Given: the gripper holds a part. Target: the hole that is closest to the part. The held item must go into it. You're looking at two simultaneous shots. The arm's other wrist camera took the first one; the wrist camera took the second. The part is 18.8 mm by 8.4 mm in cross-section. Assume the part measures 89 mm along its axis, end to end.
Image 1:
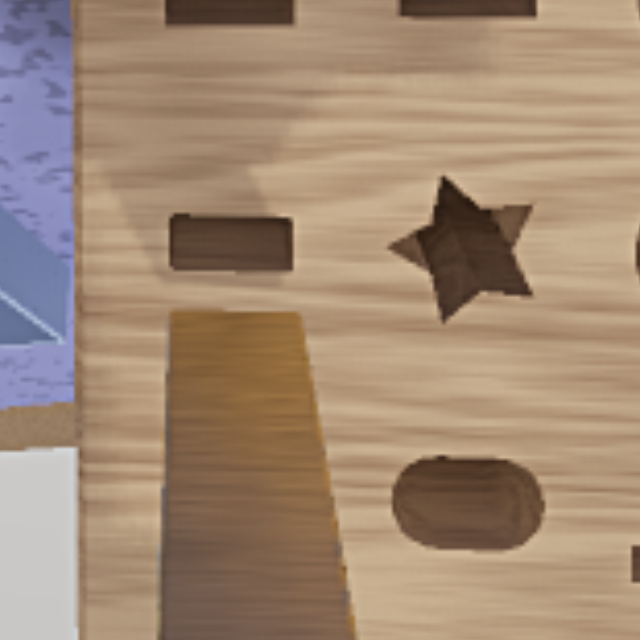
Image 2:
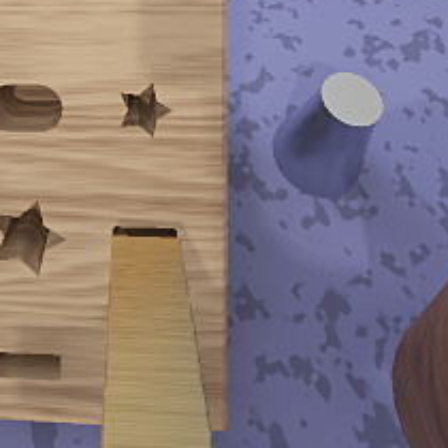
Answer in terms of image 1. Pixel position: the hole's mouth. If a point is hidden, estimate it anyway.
(230, 243)
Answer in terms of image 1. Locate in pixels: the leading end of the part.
(235, 337)
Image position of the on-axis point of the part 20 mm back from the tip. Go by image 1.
(241, 437)
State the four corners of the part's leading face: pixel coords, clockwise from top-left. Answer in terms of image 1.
(172, 311), (297, 314), (298, 364), (172, 360)
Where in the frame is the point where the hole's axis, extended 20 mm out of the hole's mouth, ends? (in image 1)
(235, 321)
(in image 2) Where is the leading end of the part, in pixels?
(146, 250)
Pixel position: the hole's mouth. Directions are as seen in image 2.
(144, 241)
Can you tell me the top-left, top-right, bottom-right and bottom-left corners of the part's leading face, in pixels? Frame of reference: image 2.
(113, 236), (178, 238), (178, 264), (113, 262)
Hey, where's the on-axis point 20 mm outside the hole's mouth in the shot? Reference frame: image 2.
(147, 286)
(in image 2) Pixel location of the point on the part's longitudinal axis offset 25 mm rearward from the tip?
(149, 316)
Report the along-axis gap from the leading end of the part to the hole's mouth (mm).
14.1 mm
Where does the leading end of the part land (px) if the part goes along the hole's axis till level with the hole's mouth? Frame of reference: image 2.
(144, 222)
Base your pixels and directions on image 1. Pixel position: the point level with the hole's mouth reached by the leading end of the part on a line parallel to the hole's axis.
(231, 281)
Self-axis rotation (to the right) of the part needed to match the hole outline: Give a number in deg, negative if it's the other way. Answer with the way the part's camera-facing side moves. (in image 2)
0
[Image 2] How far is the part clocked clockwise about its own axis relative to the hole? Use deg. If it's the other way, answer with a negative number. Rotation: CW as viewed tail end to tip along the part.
0
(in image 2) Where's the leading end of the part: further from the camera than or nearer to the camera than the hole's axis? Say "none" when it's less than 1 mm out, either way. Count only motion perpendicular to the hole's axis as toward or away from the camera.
nearer
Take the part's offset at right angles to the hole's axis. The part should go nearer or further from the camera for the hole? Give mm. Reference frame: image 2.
Further, 6.0 mm.
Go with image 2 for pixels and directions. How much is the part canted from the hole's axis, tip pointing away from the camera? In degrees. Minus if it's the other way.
0
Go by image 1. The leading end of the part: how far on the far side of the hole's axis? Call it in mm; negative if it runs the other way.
+6.0
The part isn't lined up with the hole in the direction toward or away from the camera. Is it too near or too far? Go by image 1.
Too far
